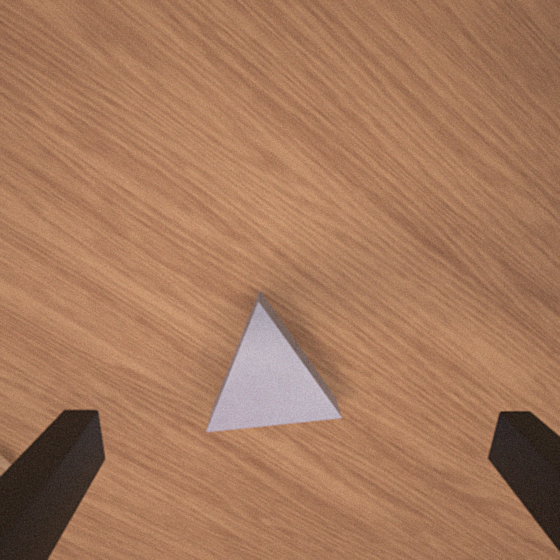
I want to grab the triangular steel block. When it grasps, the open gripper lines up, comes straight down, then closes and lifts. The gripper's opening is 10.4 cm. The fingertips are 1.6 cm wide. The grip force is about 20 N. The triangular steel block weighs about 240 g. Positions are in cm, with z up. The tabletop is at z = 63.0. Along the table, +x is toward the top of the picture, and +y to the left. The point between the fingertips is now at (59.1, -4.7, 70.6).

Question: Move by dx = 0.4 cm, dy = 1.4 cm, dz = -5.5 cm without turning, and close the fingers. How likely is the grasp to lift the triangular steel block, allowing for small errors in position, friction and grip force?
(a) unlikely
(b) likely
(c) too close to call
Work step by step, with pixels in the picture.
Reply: Open fingertips: (127, 330) and (381, 333)
Their height above the table: 2.1 cm
Way in: clear.
Between the pads: nothing. They close 0.6 cm short of it.
Answer: a

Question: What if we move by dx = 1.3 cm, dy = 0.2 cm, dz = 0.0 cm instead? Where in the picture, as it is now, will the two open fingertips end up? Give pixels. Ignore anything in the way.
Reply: (86, 393) and (494, 395)

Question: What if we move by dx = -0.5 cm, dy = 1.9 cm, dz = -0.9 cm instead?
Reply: (53, 428) and (408, 429)

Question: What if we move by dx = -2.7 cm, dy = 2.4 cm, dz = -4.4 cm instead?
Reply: (103, 412) and (358, 412)

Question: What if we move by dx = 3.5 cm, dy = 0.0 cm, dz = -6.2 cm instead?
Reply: (160, 252) and (415, 257)

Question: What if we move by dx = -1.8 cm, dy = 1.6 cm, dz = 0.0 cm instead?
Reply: (54, 492) and (427, 490)

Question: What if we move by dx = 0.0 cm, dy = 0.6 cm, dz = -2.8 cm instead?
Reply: (123, 375) and (427, 377)
